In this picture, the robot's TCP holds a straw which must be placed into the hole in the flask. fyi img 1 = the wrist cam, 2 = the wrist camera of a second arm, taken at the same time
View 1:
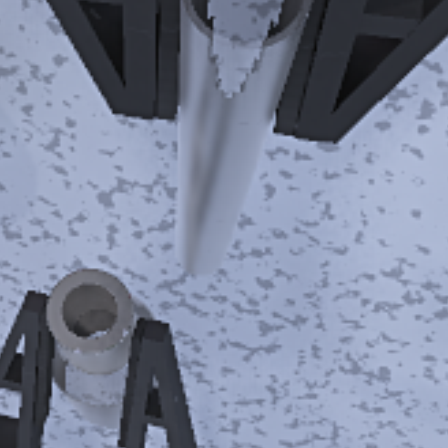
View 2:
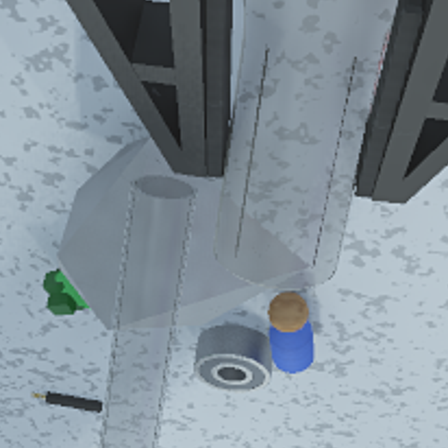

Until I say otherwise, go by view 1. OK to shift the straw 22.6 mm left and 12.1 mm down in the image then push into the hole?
No. Swing the straw's tail end 5 deg up in the image, pivoting on its leading end. Then make that move, and guide it straight in.
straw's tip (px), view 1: x=201, y=250
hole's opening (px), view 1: x=89, y=310
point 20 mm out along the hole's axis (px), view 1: x=82, y=292
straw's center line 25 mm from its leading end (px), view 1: x=204, y=232
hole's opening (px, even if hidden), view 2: x=275, y=257
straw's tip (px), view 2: x=164, y=187
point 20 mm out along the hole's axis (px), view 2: x=254, y=371
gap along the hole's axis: 0.6 mm
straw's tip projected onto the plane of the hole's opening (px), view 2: x=164, y=183
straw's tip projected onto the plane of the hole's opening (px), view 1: x=201, y=251
